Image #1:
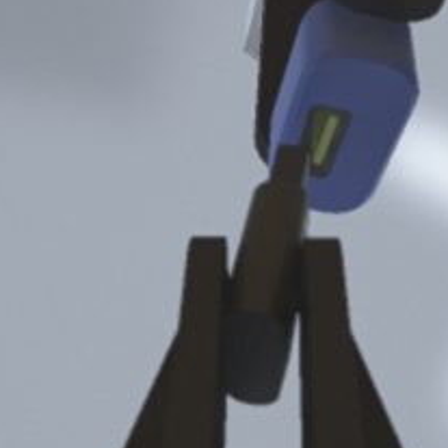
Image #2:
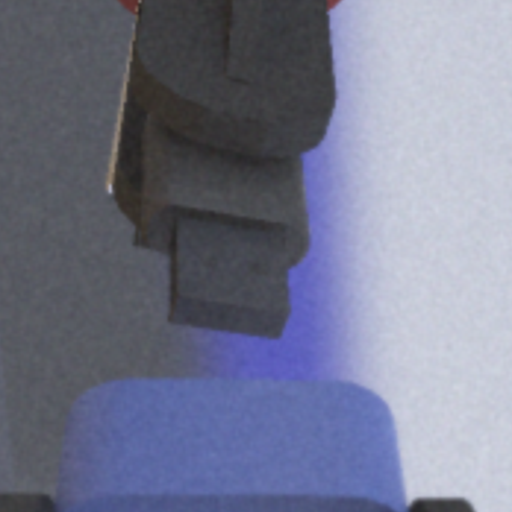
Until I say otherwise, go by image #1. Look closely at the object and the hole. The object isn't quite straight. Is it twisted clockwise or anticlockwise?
anticlockwise
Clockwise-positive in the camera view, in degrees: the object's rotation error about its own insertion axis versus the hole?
-13°
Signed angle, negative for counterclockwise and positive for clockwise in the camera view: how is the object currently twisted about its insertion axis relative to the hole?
-13°
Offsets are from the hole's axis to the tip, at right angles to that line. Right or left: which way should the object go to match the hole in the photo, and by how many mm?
Right, 4.0 mm
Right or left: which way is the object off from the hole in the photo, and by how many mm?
Left, 4.0 mm
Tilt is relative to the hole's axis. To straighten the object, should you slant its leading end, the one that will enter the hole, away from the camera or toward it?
toward
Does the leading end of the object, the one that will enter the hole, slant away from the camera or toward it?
away
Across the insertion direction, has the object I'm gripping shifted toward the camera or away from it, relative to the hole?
It has shifted toward the camera.
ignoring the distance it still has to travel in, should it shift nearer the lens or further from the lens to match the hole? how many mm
further from the lens, 2.1 mm
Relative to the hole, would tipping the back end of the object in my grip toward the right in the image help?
Yes
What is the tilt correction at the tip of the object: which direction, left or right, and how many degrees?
Left, 6°
